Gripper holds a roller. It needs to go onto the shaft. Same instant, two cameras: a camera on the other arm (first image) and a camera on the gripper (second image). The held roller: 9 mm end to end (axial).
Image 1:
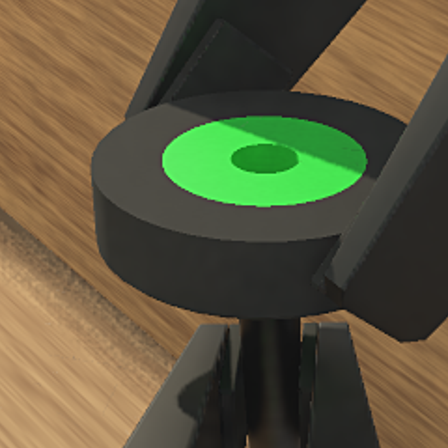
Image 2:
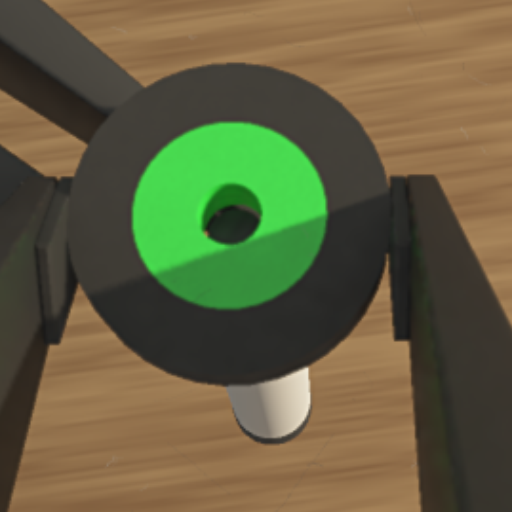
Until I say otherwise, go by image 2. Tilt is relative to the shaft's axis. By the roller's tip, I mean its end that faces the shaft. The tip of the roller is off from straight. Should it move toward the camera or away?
toward
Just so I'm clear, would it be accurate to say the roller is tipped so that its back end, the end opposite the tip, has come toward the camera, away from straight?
Yes
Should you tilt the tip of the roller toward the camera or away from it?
toward
